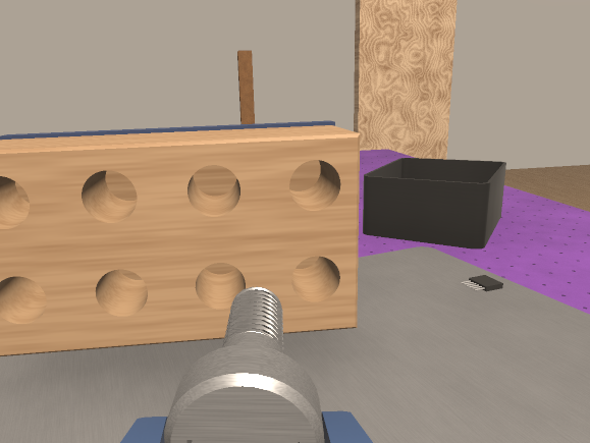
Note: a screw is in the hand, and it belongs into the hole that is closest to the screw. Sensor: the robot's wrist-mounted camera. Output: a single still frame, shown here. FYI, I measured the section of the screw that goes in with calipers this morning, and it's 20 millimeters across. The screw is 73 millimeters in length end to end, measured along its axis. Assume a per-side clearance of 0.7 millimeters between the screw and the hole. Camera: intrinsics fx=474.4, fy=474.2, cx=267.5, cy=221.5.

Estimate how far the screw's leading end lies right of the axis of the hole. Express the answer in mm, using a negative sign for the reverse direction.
14
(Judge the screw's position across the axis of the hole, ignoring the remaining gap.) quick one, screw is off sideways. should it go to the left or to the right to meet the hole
to the left
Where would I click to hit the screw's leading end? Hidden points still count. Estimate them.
[256, 309]
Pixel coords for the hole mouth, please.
[220, 286]
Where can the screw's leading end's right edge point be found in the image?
[280, 308]
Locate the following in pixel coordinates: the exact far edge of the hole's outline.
[222, 308]
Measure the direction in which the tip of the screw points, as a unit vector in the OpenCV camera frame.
[0.02, -0.27, 0.96]
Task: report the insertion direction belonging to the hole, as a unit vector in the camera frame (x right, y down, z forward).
[-0.10, -0.26, 0.96]
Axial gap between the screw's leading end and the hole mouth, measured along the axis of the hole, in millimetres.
25 mm
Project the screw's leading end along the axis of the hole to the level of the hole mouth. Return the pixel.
[252, 284]
